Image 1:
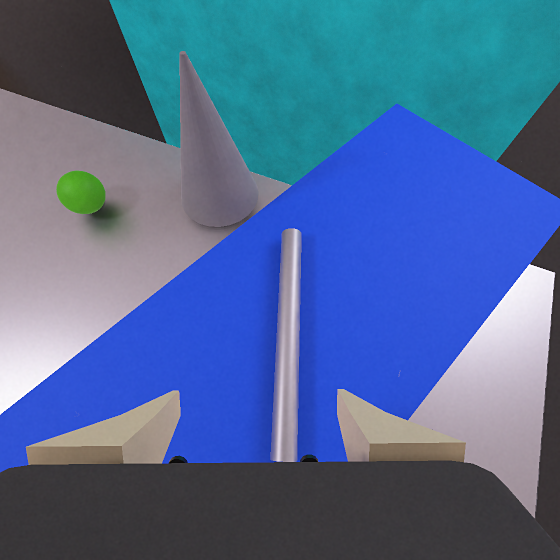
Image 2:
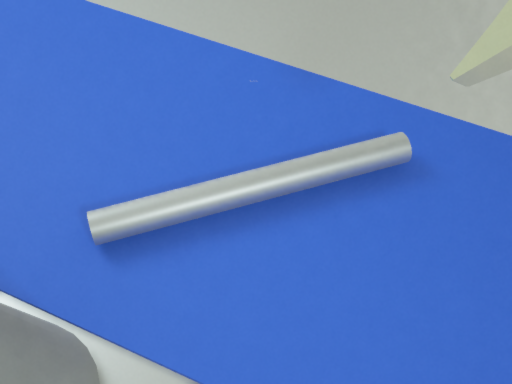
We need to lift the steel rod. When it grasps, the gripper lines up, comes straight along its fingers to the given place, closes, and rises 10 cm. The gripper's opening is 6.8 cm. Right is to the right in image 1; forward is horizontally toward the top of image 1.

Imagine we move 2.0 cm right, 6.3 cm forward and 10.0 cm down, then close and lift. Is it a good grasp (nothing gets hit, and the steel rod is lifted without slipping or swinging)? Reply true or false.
true
